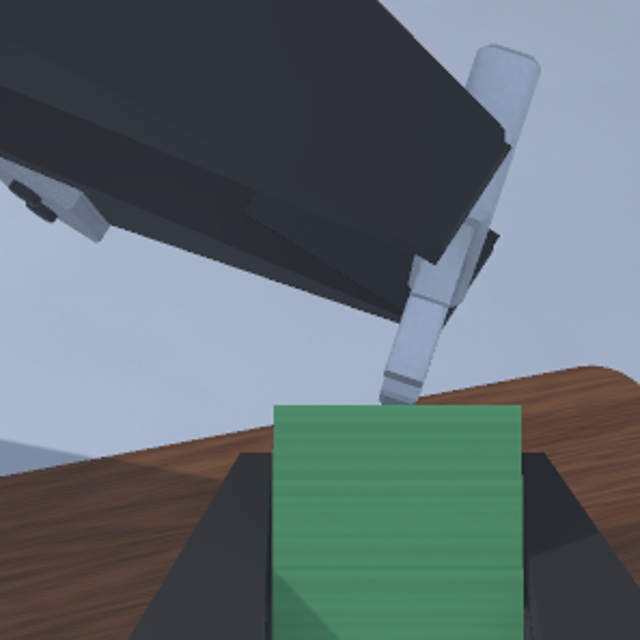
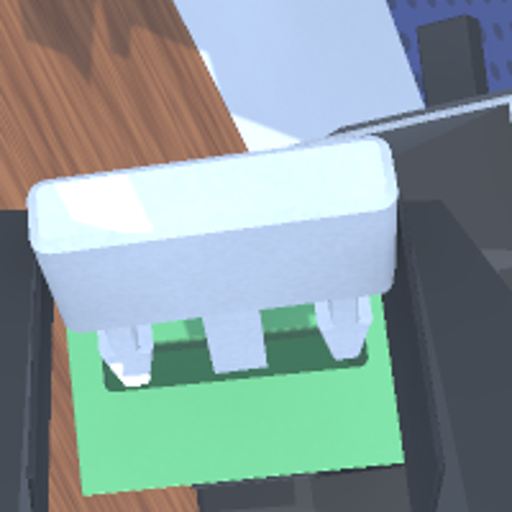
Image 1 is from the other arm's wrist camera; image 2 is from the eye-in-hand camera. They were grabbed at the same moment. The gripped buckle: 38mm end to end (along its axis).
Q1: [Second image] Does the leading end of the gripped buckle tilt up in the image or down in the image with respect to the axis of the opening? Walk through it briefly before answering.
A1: Leading end at [239, 353]
30 mm back along its center line: [216, 229]
If it were straight, that would be at [255, 329]
The difference has a component of 101.9 px up in the image
At about 11.06 px/mm, that's 101.9 / 11.06 = 9.2 mm
Its rear end leans asin(9.2 / 30) = 18° that way, so its leading end points down in the image
Answer: down
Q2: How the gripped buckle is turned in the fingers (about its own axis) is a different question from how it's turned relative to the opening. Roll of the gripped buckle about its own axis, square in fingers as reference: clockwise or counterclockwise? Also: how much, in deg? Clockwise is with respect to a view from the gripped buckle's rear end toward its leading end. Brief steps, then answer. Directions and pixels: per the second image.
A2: Across its leading end, its midline runs from [122, 368] to [357, 338]
Square in the fingers, that would run from [121, 360] to [358, 345]
So it's rolled about 4° counterclockwise
Answer: counterclockwise, 4°
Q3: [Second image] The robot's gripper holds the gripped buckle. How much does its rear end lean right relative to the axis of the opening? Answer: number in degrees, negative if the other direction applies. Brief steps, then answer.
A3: Leading end at [239, 353]
30 mm back along its center line: [216, 229]
If it were straight, that would be at [255, 329]
The difference has a component of 37.8 px left
At about 11.14 px/mm, that's 37.8 / 11.14 = 3.4 mm
Its rear end leans asin(3.4 / 30) = 7° that way, so its leading end points right
Answer: -7
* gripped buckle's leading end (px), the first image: [396, 404]
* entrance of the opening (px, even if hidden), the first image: [395, 431]
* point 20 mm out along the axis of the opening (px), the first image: [394, 261]
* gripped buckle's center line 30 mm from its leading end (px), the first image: [474, 170]
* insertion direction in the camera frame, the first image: [0.00, 1.00, -0.08]
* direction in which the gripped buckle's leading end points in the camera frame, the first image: [-0.32, 0.94, -0.16]
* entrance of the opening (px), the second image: [234, 356]
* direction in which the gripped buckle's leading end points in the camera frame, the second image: [0.13, 0.43, 0.90]
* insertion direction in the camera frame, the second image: [0.02, 0.13, 0.99]
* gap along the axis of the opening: 3.1 mm
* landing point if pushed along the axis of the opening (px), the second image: [237, 355]
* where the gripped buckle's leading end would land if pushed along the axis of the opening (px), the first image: [396, 431]
